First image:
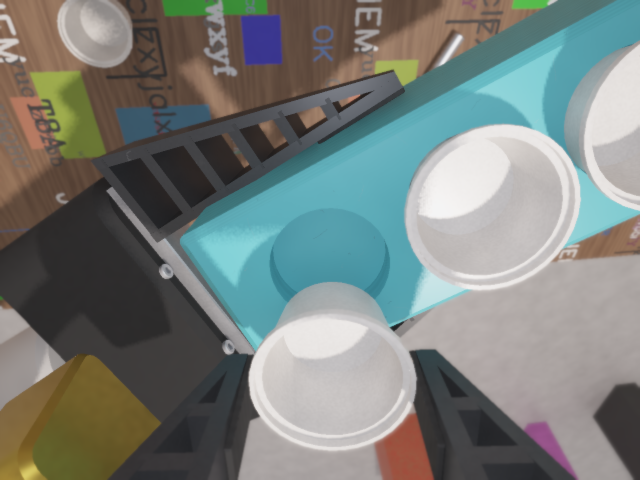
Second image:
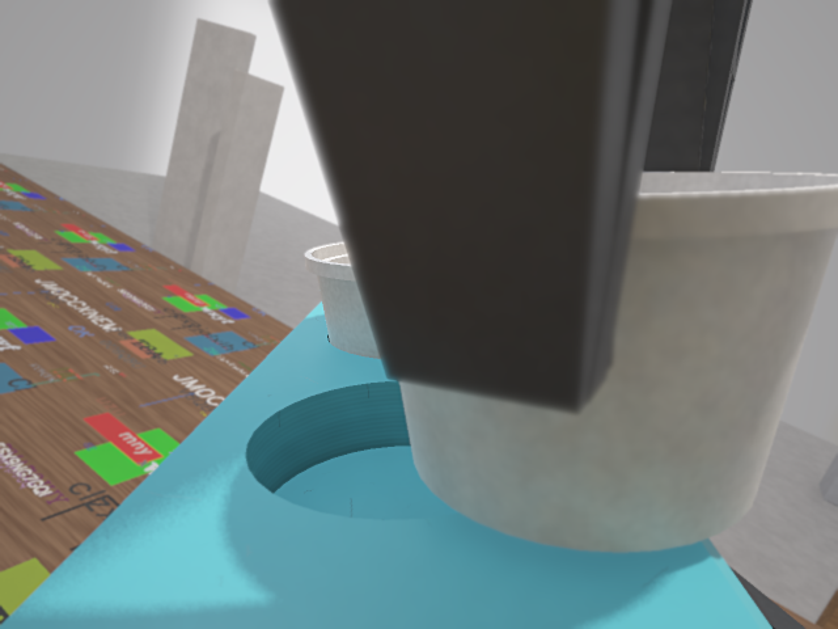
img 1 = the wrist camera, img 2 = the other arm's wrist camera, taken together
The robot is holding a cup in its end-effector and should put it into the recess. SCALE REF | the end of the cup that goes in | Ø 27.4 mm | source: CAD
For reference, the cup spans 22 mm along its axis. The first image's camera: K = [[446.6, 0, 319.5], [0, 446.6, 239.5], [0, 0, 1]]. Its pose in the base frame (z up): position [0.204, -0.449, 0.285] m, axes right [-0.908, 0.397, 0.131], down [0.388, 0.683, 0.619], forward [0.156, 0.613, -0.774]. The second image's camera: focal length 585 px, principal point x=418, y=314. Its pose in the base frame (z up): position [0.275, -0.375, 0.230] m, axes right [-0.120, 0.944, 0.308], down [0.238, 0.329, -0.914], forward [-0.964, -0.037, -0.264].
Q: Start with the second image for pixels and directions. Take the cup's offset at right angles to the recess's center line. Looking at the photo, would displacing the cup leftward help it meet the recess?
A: Yes

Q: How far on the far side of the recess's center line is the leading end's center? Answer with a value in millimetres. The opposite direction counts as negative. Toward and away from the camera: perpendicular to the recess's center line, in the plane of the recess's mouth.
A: -6.6

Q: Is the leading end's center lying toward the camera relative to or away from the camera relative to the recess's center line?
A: toward

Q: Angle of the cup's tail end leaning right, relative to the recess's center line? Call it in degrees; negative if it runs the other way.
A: 0

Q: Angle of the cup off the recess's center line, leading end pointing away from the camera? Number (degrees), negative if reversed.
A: +1
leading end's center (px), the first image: x=332, y=329
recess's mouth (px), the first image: x=329, y=265
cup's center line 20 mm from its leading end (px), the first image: x=332, y=379
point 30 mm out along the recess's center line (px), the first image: x=332, y=332
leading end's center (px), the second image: x=573, y=448
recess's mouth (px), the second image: x=401, y=432
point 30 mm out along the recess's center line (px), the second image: x=393, y=118
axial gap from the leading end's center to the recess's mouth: 2.2 mm
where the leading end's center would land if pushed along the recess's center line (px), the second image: x=571, y=471
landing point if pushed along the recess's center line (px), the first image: x=332, y=324

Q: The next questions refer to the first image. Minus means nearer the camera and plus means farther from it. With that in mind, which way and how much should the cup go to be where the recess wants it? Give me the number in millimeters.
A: -17.1 mm

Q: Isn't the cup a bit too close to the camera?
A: No
